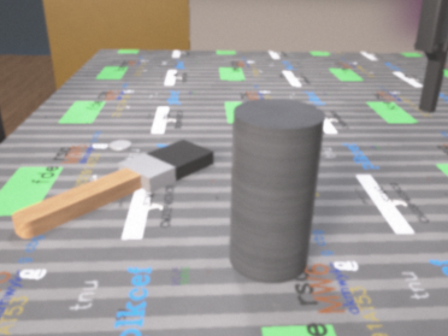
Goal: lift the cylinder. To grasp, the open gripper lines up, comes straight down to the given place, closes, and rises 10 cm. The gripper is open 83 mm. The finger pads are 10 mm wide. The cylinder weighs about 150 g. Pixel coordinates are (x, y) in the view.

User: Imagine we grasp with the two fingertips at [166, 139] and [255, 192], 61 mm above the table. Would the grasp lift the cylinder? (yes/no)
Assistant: no
